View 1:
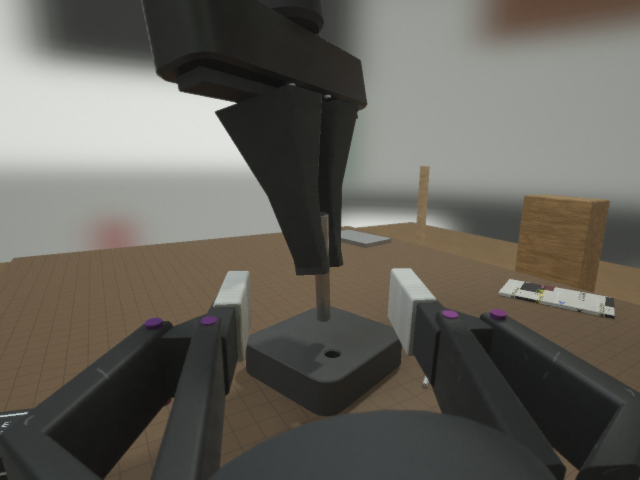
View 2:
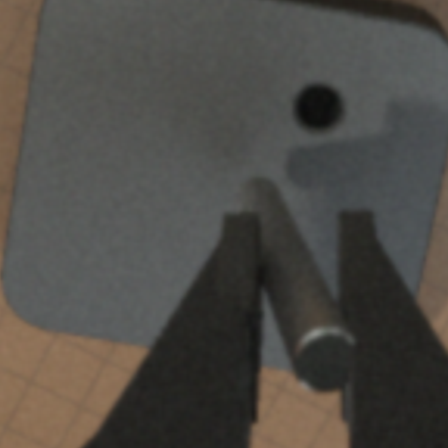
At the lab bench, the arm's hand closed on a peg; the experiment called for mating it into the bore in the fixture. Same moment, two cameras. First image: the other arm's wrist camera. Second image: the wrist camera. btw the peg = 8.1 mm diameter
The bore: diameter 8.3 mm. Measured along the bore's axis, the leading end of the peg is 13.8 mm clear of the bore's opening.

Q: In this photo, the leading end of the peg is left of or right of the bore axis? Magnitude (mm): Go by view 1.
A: Left, 5 mm
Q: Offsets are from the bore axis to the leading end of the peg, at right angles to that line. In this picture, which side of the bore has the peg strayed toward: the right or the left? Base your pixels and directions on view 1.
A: It has strayed toward the left.
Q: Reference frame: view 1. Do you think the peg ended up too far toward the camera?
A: No
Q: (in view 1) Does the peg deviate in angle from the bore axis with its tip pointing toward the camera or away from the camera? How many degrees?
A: Away, 10.2°
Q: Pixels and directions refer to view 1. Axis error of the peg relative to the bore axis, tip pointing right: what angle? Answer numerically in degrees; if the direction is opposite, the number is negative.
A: 2.1
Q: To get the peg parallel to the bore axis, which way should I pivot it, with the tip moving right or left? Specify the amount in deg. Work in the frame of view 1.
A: Left, 2.1°
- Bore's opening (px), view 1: (332, 353)
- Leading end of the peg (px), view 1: (323, 318)
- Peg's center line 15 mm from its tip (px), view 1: (322, 295)
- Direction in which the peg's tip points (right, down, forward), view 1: [0.03, 0.93, 0.38]
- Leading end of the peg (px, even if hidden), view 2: (257, 199)
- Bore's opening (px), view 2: (319, 108)
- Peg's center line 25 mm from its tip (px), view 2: (278, 249)
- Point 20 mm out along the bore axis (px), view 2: (320, 142)
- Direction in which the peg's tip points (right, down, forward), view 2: [-0.19, -0.11, 0.98]
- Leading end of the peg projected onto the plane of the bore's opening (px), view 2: (261, 172)
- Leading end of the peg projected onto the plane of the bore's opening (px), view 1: (323, 340)
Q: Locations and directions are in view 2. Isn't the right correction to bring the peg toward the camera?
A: Yes
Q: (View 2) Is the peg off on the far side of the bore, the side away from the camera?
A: Yes
